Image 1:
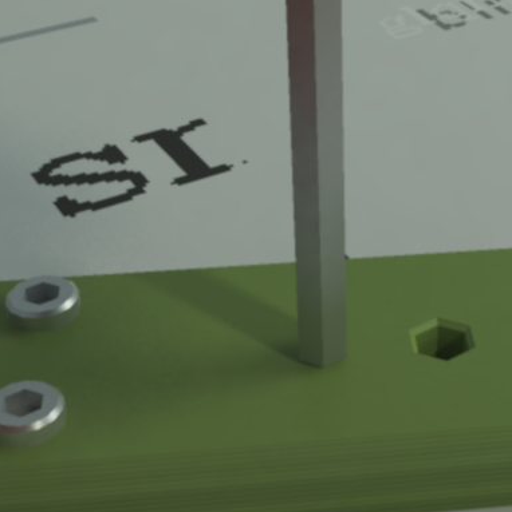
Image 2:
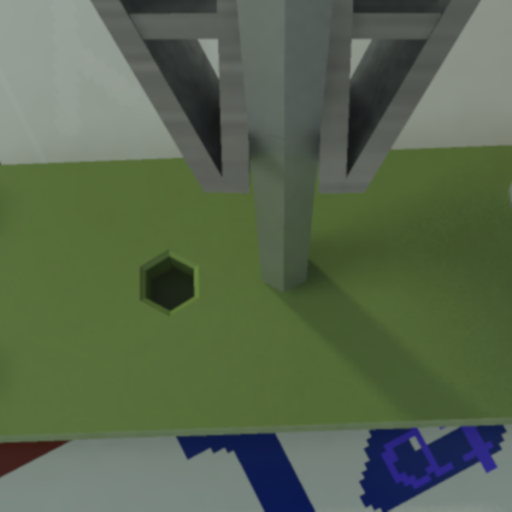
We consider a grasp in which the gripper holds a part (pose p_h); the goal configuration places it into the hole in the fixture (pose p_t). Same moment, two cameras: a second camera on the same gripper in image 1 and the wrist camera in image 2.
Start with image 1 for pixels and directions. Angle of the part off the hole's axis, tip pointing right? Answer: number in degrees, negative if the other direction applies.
0

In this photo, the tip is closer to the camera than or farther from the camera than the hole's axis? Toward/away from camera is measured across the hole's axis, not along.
closer

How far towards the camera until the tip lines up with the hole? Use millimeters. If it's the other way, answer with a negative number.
-2.2

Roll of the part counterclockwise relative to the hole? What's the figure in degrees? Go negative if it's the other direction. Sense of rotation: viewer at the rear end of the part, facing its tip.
-3
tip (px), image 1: [322, 352]
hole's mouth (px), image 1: [441, 338]
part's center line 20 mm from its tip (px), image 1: [317, 167]
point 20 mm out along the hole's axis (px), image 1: [447, 156]
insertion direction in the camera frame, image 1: [-0.02, 0.86, 0.51]
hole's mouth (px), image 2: [169, 282]
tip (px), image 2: [283, 268]
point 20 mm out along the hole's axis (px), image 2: [148, 237]
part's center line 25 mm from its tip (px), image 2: [284, 205]
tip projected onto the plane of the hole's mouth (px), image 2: [283, 268]
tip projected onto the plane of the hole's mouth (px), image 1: [322, 353]

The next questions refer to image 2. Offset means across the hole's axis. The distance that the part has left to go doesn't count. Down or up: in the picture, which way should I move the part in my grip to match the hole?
down

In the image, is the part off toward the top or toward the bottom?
Top
